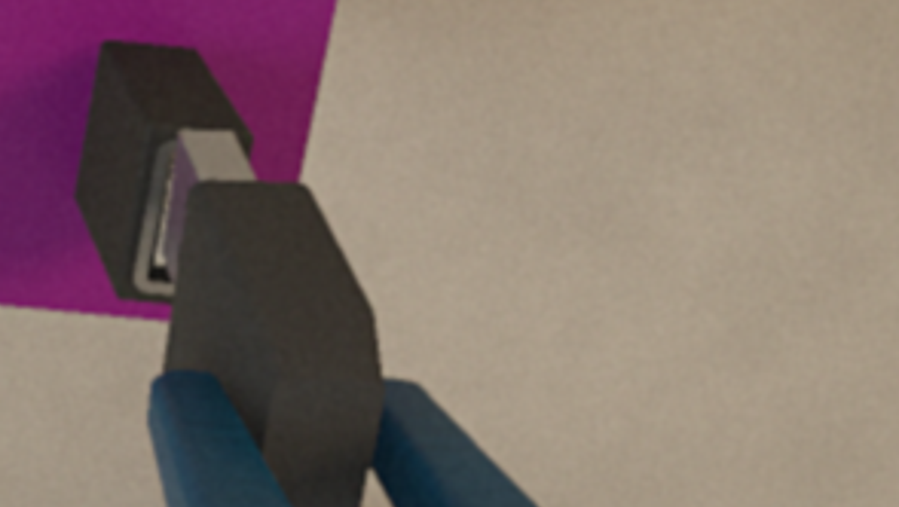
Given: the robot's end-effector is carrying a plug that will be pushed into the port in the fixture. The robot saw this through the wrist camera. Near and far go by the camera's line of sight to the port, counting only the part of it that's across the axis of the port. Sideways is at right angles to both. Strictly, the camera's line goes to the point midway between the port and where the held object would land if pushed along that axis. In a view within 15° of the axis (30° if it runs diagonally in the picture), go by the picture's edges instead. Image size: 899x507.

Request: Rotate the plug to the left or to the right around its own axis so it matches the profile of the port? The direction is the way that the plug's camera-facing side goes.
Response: Right
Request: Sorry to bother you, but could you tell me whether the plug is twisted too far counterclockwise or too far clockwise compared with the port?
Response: Counterclockwise
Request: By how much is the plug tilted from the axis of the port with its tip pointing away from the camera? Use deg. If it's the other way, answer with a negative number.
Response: -6
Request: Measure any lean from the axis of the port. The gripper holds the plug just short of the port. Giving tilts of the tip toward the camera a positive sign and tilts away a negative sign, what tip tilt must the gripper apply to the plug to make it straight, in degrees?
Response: -6°
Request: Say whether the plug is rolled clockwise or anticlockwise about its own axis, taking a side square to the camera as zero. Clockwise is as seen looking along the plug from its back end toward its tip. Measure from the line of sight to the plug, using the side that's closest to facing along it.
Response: Clockwise
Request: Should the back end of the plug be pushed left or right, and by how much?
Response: Right, 4°
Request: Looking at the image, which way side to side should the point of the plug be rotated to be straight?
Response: Left
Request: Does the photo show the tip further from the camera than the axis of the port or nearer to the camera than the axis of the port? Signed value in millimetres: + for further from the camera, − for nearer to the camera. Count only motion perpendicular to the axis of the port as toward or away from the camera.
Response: -4.1
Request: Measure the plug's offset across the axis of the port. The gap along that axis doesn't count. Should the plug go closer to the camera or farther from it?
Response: Farther
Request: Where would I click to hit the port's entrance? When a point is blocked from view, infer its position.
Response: [185, 219]
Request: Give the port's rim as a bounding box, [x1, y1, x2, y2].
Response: [145, 150, 225, 286]
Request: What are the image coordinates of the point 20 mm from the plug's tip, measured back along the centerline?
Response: [261, 345]
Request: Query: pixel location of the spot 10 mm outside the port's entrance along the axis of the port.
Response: [216, 277]
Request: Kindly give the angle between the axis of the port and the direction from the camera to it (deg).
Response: 30
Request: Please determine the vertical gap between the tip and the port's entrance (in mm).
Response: 3.9
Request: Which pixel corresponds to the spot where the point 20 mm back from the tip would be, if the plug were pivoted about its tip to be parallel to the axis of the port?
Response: [266, 317]
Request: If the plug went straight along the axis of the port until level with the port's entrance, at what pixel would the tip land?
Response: [184, 170]
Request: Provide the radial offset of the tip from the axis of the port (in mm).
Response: 4.5
